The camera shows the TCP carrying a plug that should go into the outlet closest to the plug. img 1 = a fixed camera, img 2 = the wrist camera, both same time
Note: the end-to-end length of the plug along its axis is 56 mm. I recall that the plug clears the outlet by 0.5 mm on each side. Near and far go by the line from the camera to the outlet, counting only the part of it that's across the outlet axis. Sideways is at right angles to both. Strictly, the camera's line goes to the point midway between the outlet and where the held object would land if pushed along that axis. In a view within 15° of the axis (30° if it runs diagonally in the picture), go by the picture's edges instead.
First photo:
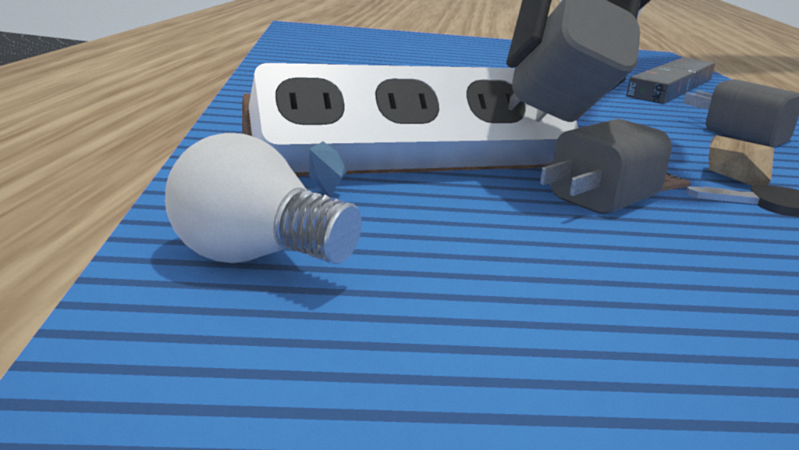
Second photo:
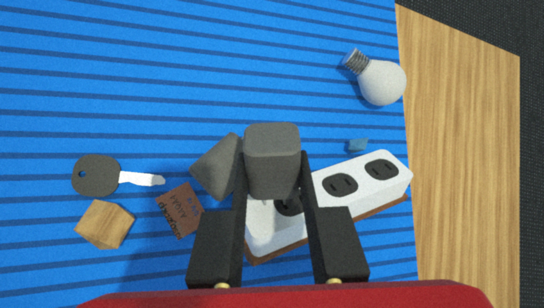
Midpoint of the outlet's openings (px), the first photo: [496, 101]
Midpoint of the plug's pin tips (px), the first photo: [524, 110]
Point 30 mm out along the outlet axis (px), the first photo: [528, 56]
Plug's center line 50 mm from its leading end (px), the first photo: [594, 37]
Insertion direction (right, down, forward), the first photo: [-0.29, 0.40, 0.87]
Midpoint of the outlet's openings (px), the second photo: [292, 201]
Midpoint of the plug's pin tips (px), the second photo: [274, 201]
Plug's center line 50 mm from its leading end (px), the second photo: [271, 144]
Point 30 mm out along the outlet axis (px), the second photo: [297, 170]
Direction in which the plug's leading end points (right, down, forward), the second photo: [0.04, 0.73, 0.68]
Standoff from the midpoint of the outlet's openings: 0.6 mm
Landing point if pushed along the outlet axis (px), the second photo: [274, 202]
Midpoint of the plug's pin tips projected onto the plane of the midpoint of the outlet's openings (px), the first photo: [523, 110]

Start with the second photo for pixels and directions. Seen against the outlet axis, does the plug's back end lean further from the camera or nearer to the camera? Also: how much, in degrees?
Nearer, 1°

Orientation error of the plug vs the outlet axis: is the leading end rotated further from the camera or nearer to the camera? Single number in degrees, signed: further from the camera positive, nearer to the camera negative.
1

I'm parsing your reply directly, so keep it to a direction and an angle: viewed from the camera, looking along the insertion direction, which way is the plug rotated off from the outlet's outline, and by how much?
clockwise 24°

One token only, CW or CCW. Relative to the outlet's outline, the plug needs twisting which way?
CCW

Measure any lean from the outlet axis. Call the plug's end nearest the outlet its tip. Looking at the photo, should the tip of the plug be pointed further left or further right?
It should be pointed further left.

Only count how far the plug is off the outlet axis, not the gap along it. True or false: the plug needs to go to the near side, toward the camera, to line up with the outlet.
False

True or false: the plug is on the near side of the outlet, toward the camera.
True
